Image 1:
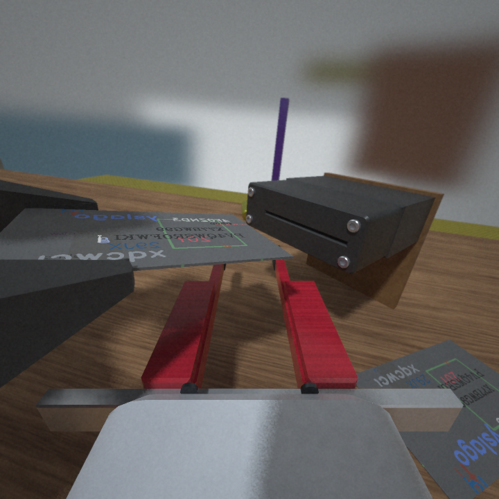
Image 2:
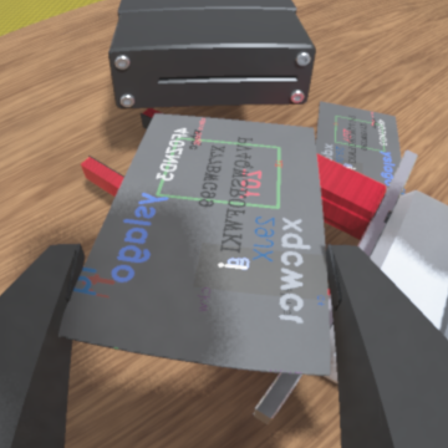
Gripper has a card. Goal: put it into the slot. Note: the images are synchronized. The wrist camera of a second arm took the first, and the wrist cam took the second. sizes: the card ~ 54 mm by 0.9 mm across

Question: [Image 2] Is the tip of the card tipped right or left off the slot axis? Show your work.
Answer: Tip at x=233, y=120
50 mm back along its center line: x=213, y=227
If it were straight, that would be at x=253, y=243
The difference has a component of 35.5 px left
At about 4.05 px/mm, that's 35.5 / 4.05 = 8.8 mm
Its rear end leans asin(8.8 / 50) = 10° that way, so its tip points right
Answer: Right
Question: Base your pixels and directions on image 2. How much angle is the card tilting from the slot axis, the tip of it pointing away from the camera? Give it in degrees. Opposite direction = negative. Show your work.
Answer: Tip at x=233, y=120
50 mm back along its center line: x=213, y=227
If it were straight, that would be at x=253, y=243
The difference has a component of 17.3 px toward the camera
At about 2.4 px/mm, that's 17.3 / 2.4 = 7.2 mm
Its rear end leans asin(7.2 / 50) = 8° that way, so its tip points away from the camera
Answer: 8
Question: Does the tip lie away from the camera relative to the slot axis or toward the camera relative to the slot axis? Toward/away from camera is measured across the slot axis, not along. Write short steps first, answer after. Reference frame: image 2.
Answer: Image 2: tip at x=233, y=120, slot at x=228, y=78
Image 1: tip at x=257, y=232, slot at x=299, y=225
Let g be the gap along the axis, d the offset away from image 2's camera, and s the offset to the right in image 2
s ≈ -1.0 mm
In image 2 it looks 14.3 mm out along the axis: 0.54 g + 0.84 d = 14.3
In image 1 it looks -1.8 mm across the axis (down is positive): 0.95 d + 0.32 s = -1.8
Solving: g = 28.9 mm, d = -1.6 mm
Answer: Toward
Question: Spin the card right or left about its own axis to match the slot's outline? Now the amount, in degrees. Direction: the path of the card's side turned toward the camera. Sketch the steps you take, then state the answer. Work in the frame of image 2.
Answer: Across its tip, its midline runs from x=159, y=114 to x=309, y=128
Matched to the slot, that would run from x=159, y=114 to x=309, y=128
So it's rolled about 0°
Answer: 0°
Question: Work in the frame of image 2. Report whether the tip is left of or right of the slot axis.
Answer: Left
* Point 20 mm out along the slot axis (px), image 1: x=273, y=232
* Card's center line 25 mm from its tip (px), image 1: x=205, y=232
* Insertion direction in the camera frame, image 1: [0.77, -0.22, 0.60]
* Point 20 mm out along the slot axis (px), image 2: x=234, y=108
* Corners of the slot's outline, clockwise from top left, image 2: x=161, y=78, x=293, y=76, x=293, y=79, x=161, y=81
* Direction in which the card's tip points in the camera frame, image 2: [0.16, -0.62, 0.77]
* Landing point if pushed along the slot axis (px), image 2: x=225, y=75
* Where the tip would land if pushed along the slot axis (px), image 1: x=298, y=222
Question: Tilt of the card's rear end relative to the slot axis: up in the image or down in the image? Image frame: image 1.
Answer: Up
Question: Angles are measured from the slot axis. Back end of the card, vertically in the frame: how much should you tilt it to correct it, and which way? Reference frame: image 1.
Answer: 11°, down
